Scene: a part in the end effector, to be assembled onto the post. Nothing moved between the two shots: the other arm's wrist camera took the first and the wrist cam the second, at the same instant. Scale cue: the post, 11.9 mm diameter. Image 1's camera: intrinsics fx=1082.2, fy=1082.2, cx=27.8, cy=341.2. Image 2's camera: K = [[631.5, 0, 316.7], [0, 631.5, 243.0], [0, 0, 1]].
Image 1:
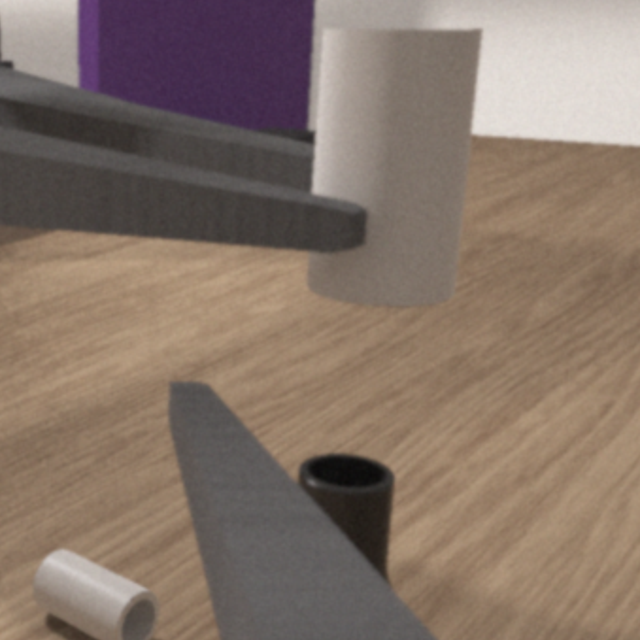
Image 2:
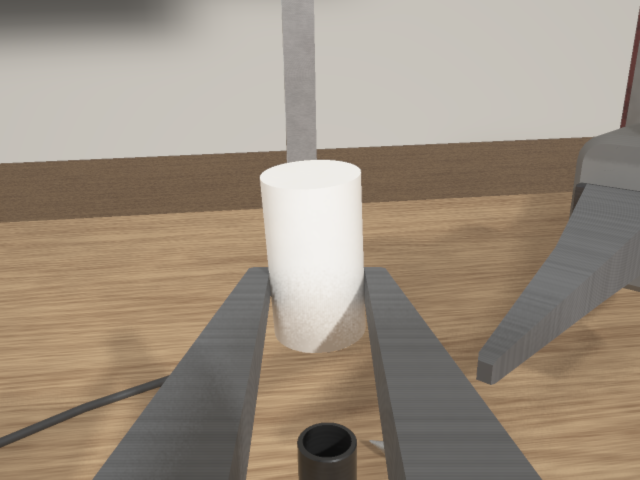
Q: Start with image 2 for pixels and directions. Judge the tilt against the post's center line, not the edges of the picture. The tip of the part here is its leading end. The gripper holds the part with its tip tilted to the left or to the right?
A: The tip is tilted to the right.
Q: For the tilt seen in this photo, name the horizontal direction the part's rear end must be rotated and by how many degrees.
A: Right, 2°
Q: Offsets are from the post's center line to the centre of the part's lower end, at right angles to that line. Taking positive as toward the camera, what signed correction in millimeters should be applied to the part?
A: +2.0 mm
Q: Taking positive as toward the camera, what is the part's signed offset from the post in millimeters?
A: -2.0 mm
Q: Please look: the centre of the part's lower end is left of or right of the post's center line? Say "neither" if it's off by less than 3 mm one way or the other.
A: neither
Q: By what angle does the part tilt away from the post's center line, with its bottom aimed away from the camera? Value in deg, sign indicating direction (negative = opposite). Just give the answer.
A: 1
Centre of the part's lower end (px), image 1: [378, 290]
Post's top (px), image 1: [346, 471]
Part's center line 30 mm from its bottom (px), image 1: [401, 30]
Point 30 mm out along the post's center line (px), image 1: [363, 240]
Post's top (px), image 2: [327, 440]
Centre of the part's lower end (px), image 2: [320, 329]
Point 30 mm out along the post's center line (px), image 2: [325, 305]
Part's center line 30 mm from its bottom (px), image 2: [310, 174]
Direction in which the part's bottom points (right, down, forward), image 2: [0.06, 0.92, 0.39]
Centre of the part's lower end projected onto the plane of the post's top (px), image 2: [321, 434]
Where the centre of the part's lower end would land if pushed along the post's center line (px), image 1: [364, 473]
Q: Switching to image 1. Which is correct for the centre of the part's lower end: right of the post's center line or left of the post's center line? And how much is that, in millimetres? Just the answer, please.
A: Right, 2.2 mm
